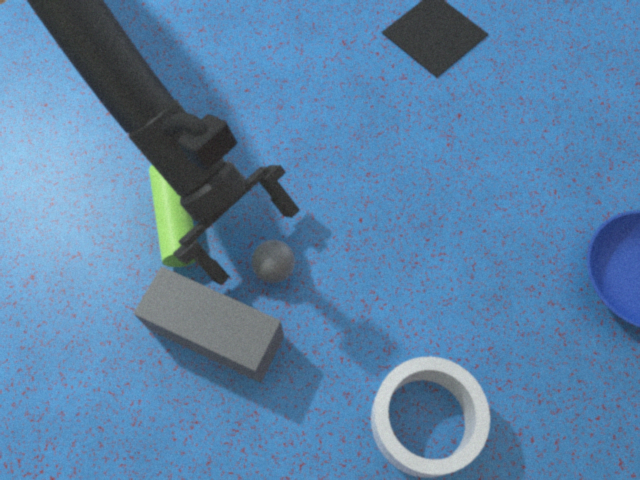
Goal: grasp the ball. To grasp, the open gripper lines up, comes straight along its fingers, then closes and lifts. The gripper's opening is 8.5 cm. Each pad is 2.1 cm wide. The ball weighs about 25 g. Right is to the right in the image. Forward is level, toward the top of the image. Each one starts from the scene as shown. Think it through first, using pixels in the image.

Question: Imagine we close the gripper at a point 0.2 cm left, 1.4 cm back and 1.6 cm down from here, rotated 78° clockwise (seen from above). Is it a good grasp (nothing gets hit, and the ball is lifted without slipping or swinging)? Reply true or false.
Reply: Open fingertips: [222, 245] and [293, 286]
Their height above the table: 1.5 cm
Way in: clear.
The fingers overlap it by 3.4 cm from their tips.
Width at the pads: 4.2 cm
Once gripped, the pads press on it head-on.
Weight: about 25 g
Center of mass: [273, 261]
The pads can hold that.
Answer: true

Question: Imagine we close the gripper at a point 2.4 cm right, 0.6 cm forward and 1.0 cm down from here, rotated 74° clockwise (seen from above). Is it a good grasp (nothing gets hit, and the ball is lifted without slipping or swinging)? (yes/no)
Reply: Open fingertips: [246, 227] and [321, 262]
Their height above the table: 2.2 cm
Way in: clear.
The fingers overlap it by 0.5 cm from their tips.
They meet a corner or a slope.
That's too steep for friction to hold.
Answer: no

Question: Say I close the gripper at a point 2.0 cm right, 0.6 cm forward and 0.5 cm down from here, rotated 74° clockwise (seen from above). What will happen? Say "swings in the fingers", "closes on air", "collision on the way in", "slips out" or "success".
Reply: Open fingertips: [242, 224] and [316, 260]
Their height above the table: 2.6 cm
Way in: clear.
The fingers overlap it by 0.4 cm from their tips.
They meet a corner or a slope.
That's too steep for friction to hold.
Answer: slips out
